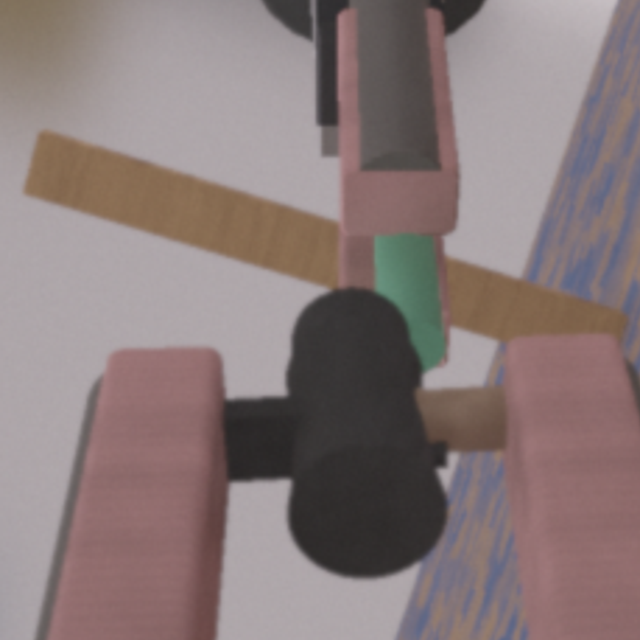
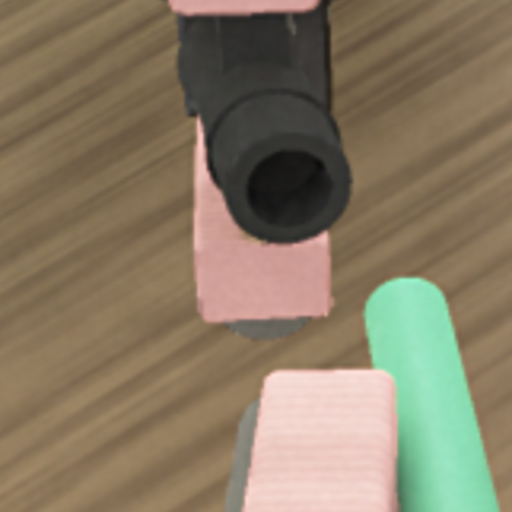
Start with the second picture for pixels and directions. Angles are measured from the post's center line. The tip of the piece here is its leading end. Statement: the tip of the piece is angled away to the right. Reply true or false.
true

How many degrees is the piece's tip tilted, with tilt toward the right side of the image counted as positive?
6.8°

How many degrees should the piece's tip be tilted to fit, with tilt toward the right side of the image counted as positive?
-6.8°

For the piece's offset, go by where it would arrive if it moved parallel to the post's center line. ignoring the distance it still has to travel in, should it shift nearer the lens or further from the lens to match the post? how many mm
further from the lens, 7.9 mm

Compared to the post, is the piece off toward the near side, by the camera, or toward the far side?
Toward the near side, 7.9 mm.

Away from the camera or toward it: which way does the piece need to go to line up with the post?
away

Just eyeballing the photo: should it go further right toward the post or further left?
It should go further right.
